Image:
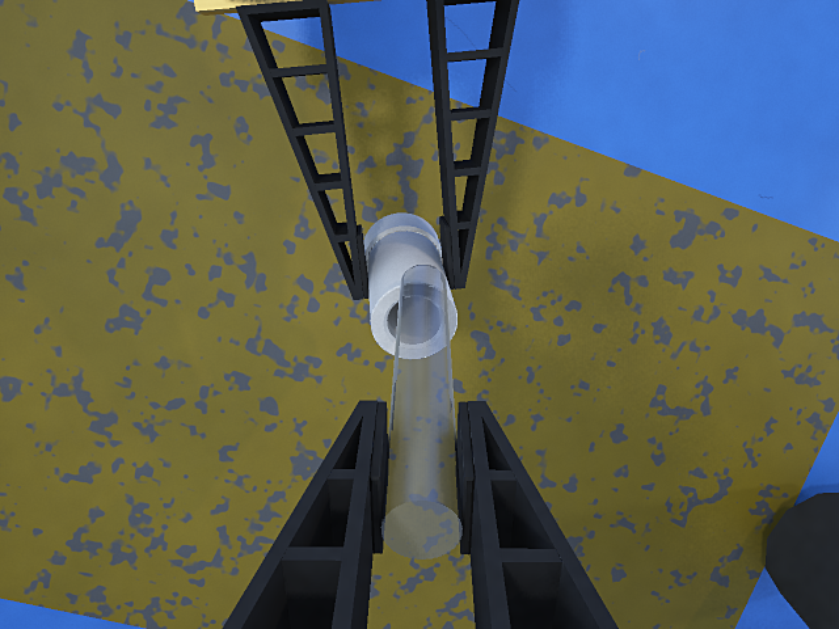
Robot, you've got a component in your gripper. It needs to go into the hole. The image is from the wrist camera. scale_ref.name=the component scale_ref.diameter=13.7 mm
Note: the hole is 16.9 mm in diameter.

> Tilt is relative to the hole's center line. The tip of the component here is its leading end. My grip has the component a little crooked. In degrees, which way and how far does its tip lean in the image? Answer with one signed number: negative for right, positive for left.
-6°

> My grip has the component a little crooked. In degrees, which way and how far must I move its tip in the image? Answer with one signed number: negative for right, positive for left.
6°

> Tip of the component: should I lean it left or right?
Left.

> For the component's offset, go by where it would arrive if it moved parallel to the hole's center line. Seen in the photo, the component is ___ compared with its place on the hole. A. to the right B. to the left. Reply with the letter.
A

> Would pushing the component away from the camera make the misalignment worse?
No

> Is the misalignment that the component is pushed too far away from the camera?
No

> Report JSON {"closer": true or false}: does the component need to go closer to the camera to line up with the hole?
{"closer": false}
